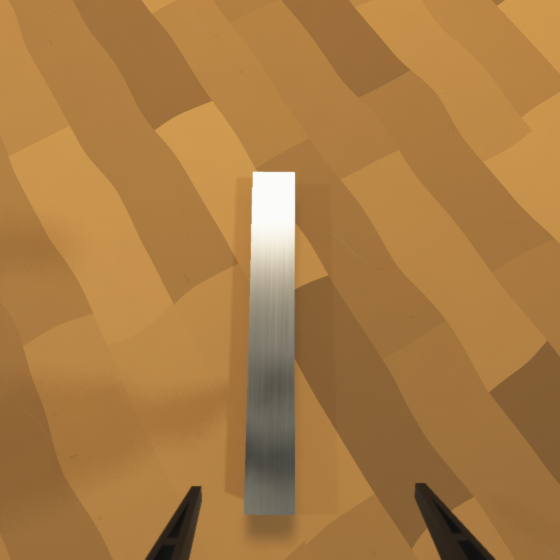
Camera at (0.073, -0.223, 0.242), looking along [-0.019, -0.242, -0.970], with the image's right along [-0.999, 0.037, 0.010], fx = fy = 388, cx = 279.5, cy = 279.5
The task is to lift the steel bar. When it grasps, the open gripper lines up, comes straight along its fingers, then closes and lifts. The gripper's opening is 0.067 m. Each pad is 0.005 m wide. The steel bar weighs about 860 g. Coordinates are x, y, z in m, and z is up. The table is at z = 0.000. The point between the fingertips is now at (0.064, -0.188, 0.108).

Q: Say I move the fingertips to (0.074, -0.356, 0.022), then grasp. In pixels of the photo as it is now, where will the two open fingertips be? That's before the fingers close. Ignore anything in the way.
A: (214, 161) and (320, 160)

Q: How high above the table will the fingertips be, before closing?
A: 0.022 m

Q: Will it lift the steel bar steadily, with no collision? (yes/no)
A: no

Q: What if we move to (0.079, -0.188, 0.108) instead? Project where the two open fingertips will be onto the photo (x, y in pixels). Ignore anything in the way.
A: (151, 495) and (365, 492)

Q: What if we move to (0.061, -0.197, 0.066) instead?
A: (228, 441) and (385, 439)

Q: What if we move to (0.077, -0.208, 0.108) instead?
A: (163, 426) and (368, 423)

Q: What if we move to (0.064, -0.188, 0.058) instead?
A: (222, 459) and (375, 457)
